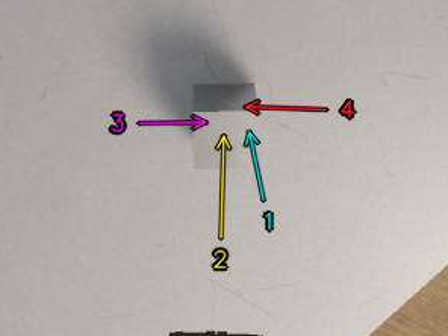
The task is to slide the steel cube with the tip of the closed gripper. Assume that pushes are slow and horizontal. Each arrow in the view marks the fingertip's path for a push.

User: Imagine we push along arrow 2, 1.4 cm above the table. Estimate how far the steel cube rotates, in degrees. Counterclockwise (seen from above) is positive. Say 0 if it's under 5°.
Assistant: 0
